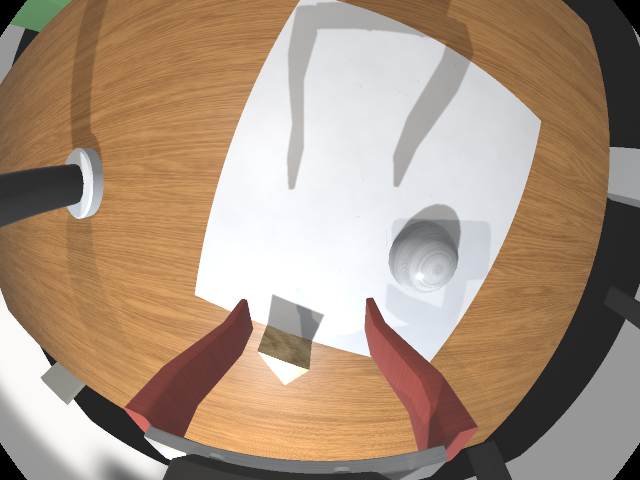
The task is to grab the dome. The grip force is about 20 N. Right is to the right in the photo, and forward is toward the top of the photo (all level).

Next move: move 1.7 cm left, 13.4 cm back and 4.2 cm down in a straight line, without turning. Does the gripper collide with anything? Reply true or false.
false
